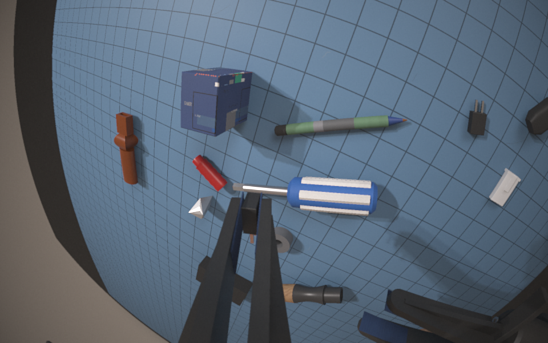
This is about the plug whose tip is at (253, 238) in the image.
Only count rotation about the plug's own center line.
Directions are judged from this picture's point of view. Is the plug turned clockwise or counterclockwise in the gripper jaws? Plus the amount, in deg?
7° clockwise

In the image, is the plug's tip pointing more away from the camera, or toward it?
away
